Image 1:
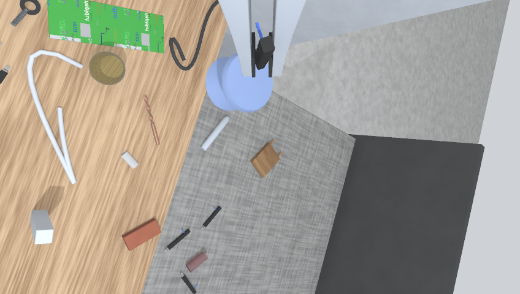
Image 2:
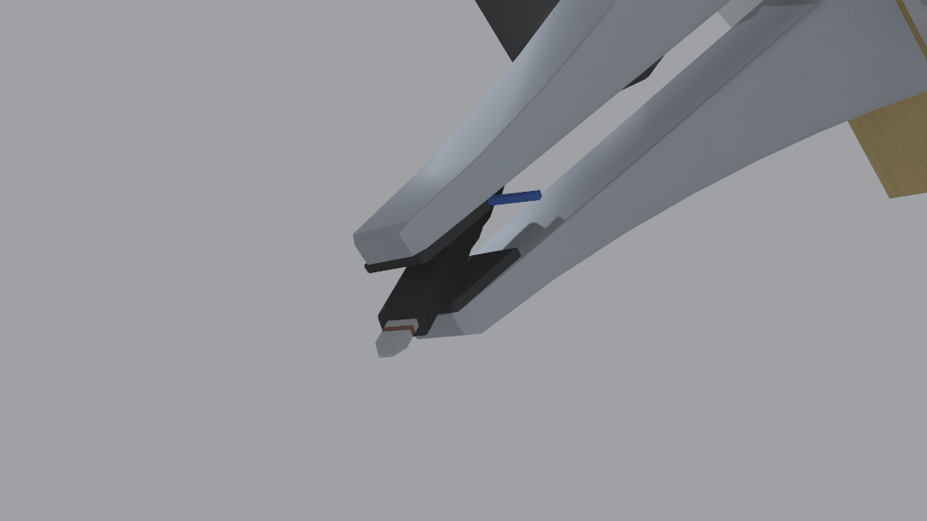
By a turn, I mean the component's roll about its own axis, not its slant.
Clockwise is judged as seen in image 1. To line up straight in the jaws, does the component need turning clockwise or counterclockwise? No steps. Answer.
Clockwise
